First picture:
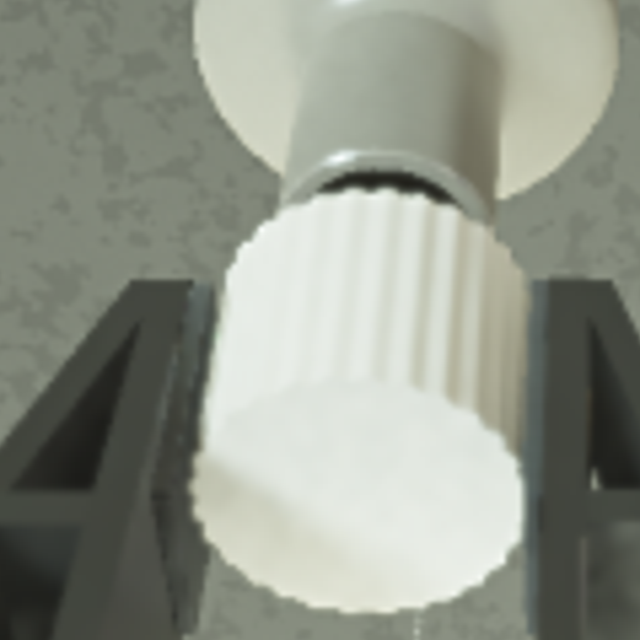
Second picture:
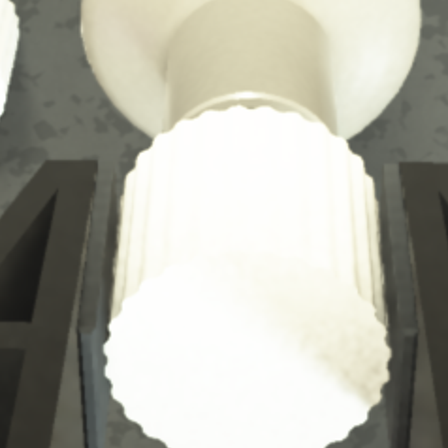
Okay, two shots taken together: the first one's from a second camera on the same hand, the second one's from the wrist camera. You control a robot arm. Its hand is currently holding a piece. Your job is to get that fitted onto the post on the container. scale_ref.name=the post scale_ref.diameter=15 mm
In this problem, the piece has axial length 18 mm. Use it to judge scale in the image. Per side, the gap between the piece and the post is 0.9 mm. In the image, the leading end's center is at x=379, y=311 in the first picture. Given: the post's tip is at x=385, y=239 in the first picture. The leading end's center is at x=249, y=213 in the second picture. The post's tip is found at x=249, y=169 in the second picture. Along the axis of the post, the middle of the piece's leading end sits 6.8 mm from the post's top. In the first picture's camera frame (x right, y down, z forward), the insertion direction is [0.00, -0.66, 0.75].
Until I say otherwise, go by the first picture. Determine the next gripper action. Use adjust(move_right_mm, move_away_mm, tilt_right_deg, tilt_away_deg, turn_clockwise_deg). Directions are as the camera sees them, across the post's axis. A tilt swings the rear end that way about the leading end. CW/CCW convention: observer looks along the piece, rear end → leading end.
adjust(-0.1, -0.6, 0, 0, 0)
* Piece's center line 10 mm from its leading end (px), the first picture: x=368, y=415
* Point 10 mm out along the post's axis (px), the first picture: x=374, y=336
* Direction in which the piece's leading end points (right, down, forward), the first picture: [0.00, -0.66, 0.75]
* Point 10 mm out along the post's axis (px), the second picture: x=249, y=244
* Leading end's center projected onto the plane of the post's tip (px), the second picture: x=249, y=163
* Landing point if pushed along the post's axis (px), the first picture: x=386, y=246
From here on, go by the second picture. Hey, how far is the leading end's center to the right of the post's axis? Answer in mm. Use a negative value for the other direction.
-0.1
